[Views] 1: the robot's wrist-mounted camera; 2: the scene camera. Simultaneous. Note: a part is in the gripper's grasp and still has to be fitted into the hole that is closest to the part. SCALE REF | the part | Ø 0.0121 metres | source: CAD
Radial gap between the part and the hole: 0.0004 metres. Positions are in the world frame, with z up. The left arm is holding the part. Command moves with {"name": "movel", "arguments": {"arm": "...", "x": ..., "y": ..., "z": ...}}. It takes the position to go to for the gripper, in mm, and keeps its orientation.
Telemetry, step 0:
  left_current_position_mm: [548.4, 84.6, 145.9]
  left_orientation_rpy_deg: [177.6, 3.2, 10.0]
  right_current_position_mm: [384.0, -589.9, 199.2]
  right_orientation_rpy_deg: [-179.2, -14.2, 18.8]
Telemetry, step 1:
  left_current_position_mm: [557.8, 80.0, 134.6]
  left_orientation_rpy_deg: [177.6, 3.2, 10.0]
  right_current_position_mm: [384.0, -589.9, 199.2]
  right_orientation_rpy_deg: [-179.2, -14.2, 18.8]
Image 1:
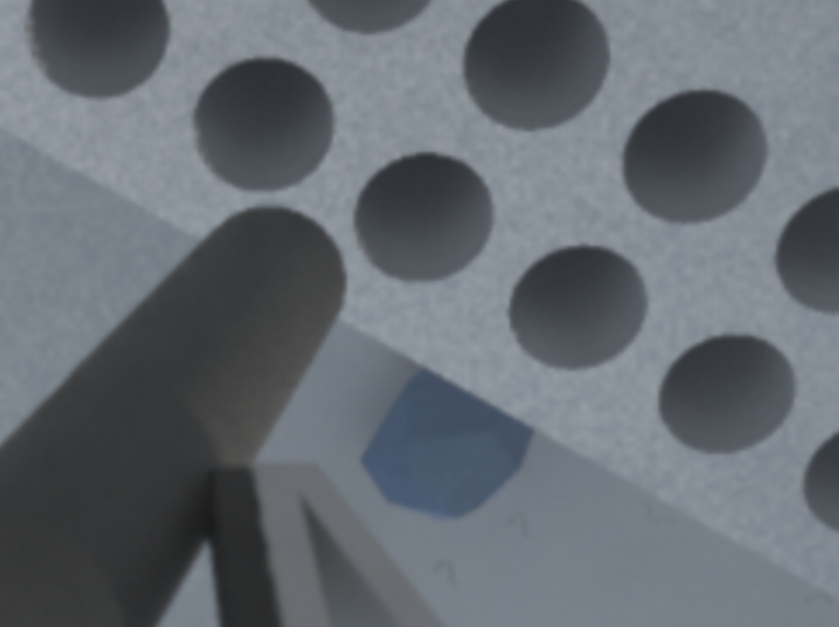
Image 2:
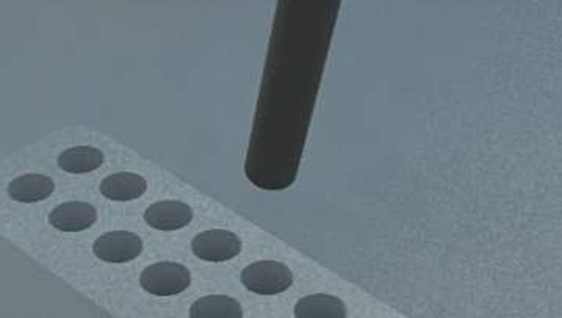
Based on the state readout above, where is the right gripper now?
[384.0, -589.9, 199.2]

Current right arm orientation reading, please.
[-179.2, -14.2, 18.8]
